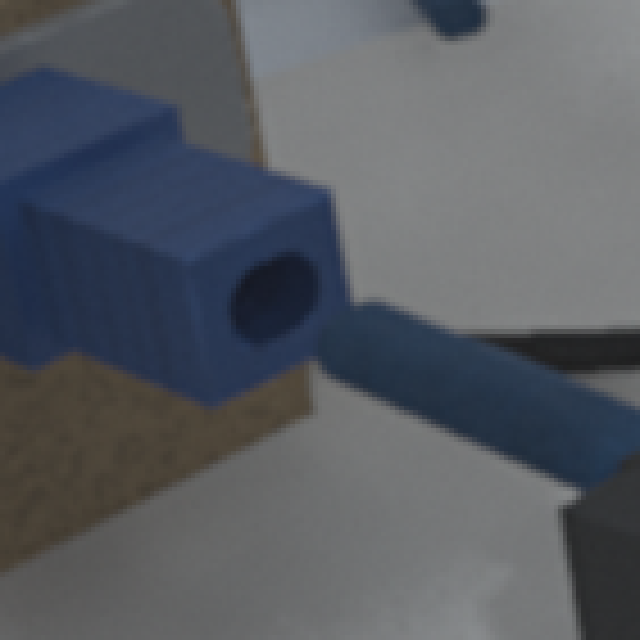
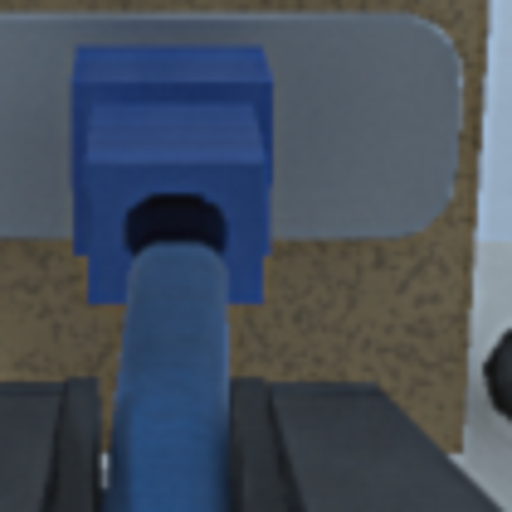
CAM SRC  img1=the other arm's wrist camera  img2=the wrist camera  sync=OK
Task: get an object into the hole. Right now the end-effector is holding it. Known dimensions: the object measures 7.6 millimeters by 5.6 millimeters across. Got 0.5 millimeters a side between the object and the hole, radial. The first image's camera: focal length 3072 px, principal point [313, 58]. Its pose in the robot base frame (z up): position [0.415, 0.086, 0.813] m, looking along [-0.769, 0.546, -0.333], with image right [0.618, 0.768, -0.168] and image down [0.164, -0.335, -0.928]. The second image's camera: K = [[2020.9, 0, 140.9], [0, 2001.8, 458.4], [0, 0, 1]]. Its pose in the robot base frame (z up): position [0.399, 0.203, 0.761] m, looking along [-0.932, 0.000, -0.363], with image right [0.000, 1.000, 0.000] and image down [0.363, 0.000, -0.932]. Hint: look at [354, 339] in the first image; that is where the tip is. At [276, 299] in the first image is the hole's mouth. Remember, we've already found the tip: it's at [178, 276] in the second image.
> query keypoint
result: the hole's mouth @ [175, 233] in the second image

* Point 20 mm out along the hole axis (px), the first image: [446, 361]
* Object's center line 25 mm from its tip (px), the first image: [578, 436]
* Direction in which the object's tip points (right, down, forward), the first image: [-0.60, -0.19, 0.78]
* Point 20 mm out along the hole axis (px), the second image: [180, 302]
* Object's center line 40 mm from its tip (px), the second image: [168, 470]
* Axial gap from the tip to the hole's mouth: 9.2 mm
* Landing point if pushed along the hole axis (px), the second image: [176, 245]
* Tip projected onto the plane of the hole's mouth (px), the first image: [279, 311]
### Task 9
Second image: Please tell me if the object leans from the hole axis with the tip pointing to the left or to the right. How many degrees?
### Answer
Right, 2°
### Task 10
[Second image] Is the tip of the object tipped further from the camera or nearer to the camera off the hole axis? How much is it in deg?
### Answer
Nearer, 1°
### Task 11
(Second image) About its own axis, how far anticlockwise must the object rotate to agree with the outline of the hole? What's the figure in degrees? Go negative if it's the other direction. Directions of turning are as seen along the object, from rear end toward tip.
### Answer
0
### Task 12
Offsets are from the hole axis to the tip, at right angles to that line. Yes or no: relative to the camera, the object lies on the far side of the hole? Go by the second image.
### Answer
Yes
